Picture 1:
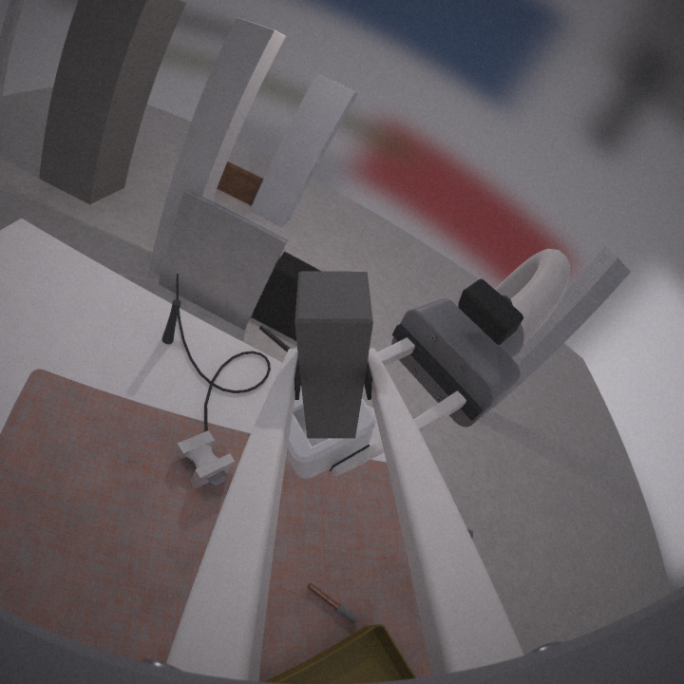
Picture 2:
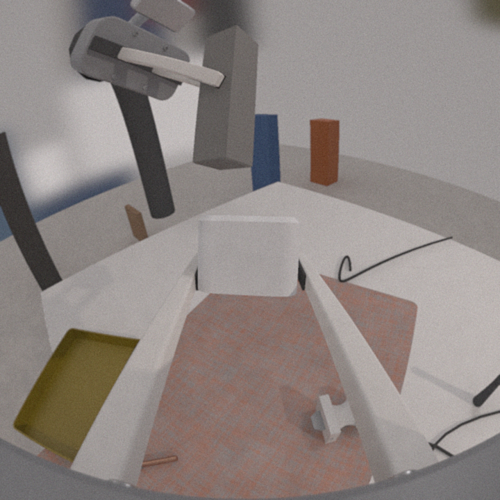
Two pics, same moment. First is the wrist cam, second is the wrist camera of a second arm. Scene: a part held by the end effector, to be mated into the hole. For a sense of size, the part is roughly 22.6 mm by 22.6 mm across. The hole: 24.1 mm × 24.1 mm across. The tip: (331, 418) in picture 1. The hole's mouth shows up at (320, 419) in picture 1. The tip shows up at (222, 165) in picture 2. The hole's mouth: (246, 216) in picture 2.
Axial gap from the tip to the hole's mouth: 27.2 mm
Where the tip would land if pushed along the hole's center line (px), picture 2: (221, 216)
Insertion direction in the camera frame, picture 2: [-0.02, 0.99, 0.12]
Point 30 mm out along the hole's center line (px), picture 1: (321, 392)
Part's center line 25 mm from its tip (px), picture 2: (225, 121)
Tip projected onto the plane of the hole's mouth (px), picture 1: (329, 439)
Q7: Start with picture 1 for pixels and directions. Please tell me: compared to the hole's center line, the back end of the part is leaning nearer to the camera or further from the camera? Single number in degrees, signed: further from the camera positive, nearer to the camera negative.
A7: +1
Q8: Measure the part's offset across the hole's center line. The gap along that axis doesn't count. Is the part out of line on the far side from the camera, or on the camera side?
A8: On the camera side, 12.3 mm.
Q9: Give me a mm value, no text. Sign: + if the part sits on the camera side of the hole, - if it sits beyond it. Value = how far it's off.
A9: 12.3
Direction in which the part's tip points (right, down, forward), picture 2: [-0.05, 0.99, 0.11]
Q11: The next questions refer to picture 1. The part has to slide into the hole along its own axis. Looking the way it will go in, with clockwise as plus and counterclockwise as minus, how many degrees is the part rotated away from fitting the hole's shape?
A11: +29°
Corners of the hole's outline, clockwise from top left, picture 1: (292, 411), (329, 394), (350, 426), (312, 445)
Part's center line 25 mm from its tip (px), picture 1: (331, 391)
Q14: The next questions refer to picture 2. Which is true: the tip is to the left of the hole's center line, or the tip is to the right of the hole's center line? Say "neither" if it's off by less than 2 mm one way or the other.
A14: Left
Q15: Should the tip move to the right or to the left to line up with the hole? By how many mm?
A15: 12.9 mm right
